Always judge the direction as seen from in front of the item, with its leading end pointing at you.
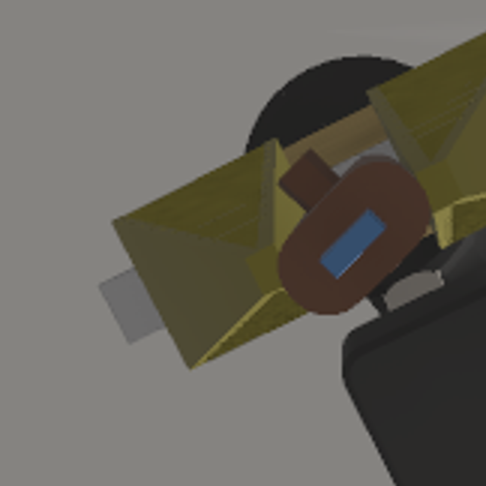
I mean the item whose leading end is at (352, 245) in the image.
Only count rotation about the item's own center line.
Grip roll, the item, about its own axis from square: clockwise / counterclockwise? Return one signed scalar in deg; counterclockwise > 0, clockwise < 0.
19
